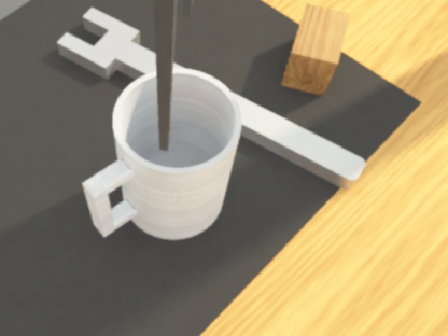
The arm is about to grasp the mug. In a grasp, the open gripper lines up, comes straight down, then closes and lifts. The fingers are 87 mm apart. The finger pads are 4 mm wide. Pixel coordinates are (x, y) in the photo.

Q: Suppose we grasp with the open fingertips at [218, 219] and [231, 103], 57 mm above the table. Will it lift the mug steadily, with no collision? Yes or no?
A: No
